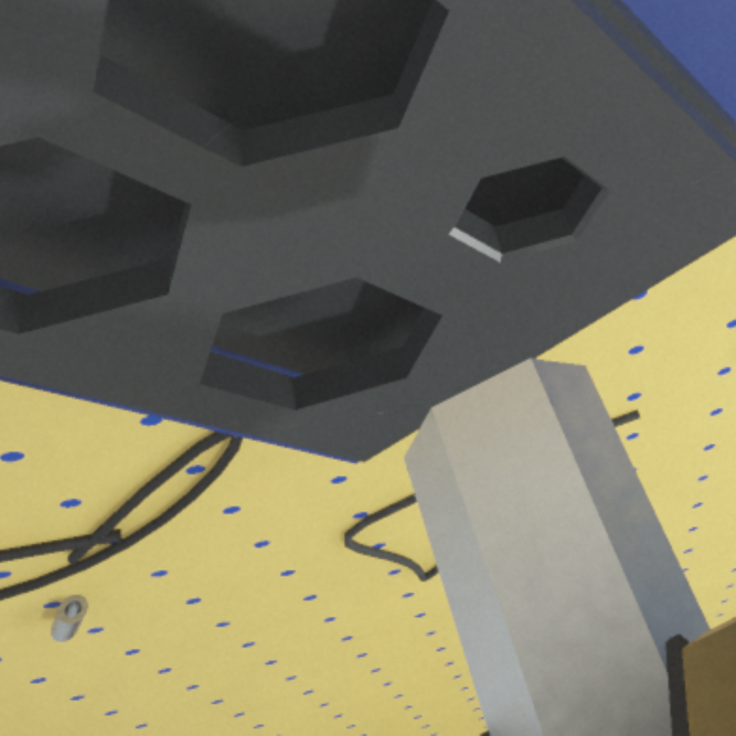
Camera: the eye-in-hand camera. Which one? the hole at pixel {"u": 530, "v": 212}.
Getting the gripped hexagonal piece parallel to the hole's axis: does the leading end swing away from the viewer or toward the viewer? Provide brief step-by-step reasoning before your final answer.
If it were straight, the gripped hexagonal piece would be seen about 66° from end-on
It's seen about 71° from end-on
Its back end leans 71 - 66 = 5° away from the viewer, so its leading end points toward the viewer
=> away
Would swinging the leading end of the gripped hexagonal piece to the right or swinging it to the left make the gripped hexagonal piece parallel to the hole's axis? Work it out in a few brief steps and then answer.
Leading end at (496, 410)
30 mm back along its center line: (604, 685)
If it were straight, that would be at (554, 703)
The difference has a component of 52.0 px to the right
At about 10.28 px/mm, that's 52.0 / 10.28 = 5.1 mm
Its back end leans asin(5.1 / 30) = 10° that way, so its leading end points to the left
=> right
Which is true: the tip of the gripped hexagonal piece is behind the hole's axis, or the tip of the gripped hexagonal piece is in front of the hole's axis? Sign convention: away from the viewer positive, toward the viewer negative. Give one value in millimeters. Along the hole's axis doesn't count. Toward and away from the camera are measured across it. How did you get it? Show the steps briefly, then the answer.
Leading end at (496, 410), hole at (530, 212)
Gap along the axis ≈ 39.9 mm
Pushed straight in, it lands at (448, 165)
Its miss has a component of 65.6 px toward the viewer
Scale that way ≈ 3.79 px/mm
Offset = 65.6 / 3.79 = 17.3 mm
=> -17.3
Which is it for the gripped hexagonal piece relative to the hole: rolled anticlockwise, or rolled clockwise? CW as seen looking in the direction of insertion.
anticlockwise
